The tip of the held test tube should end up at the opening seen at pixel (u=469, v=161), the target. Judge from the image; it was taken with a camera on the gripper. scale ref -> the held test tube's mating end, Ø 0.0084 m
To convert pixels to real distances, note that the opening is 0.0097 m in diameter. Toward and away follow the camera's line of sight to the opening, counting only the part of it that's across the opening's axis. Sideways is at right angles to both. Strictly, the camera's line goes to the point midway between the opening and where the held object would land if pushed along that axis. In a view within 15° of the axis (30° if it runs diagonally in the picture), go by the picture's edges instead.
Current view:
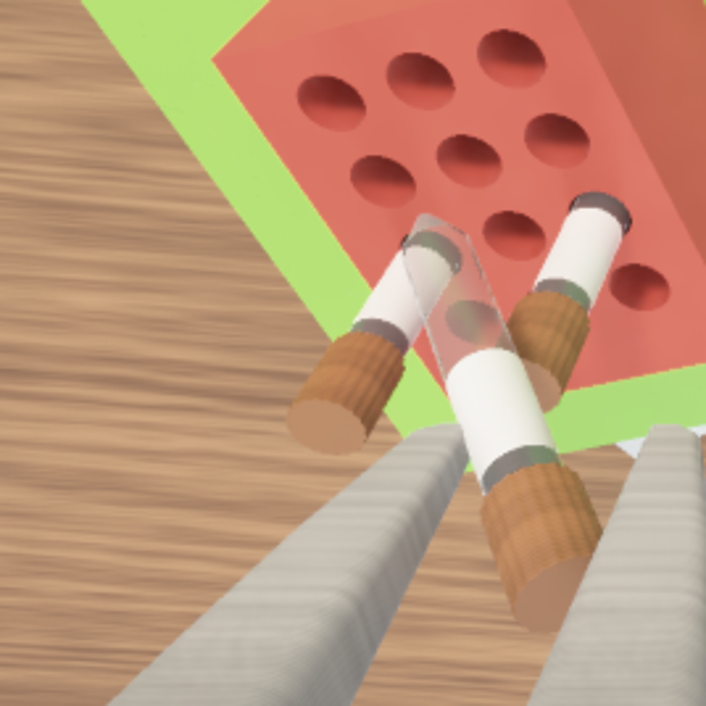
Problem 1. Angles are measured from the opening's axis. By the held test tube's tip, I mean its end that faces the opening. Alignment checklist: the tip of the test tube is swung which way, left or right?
left
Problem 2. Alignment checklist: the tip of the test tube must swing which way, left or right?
right
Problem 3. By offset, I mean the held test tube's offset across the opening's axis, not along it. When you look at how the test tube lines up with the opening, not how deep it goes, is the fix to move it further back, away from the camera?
Yes
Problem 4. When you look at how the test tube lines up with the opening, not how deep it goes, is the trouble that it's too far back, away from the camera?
No
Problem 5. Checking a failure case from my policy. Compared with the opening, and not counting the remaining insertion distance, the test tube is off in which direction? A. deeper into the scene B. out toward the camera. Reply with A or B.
B
